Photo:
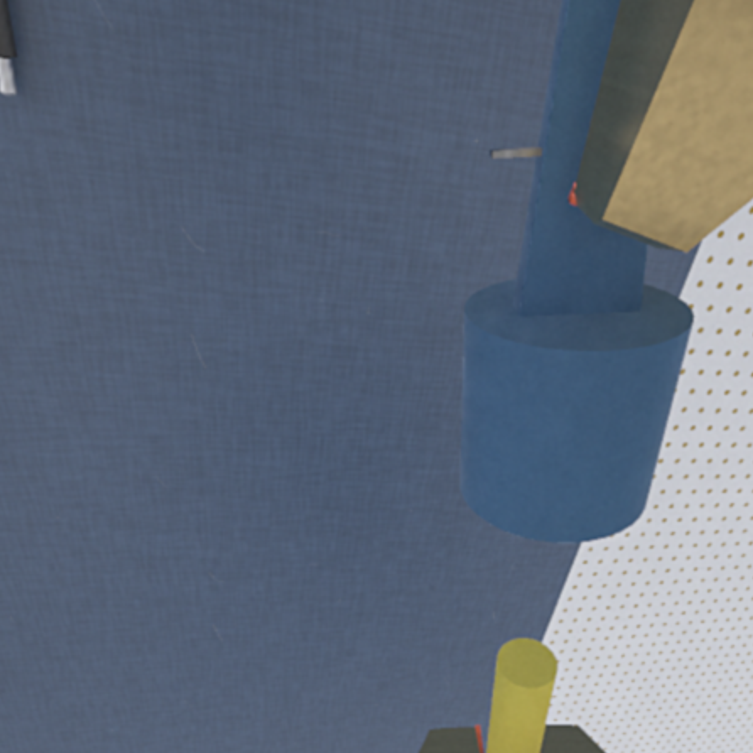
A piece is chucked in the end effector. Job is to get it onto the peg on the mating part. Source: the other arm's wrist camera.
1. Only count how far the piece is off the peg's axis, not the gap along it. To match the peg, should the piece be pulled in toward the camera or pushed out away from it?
Pulled in
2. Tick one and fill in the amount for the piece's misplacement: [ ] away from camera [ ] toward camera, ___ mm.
Away from camera, 1.5 mm
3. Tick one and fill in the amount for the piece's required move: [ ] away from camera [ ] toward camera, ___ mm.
Toward camera, 1.5 mm
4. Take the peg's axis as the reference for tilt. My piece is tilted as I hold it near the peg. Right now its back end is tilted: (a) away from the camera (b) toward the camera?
a
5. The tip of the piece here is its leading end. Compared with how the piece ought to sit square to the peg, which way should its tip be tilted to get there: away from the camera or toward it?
Away from the camera
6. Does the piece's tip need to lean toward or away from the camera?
It needs to lean away from the camera.
